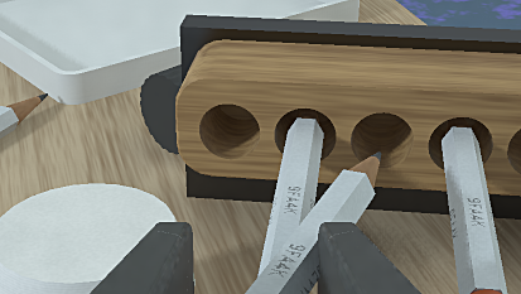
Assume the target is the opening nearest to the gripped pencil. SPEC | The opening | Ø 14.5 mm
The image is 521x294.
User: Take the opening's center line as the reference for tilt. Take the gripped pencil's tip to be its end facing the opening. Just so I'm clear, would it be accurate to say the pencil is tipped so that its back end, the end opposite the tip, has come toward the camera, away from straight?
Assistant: Yes
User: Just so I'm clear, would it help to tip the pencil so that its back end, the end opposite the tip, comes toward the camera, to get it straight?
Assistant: No
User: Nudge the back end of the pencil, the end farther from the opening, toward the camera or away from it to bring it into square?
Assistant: Away from it
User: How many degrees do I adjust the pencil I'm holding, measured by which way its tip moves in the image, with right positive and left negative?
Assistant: -14°
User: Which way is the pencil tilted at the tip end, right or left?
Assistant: Right
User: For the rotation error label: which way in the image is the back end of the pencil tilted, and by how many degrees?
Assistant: Left, 14°
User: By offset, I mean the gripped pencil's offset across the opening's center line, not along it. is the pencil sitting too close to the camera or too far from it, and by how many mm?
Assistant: too close to the camera, 9 mm
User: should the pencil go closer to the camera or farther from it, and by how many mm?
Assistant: farther from the camera, 9 mm
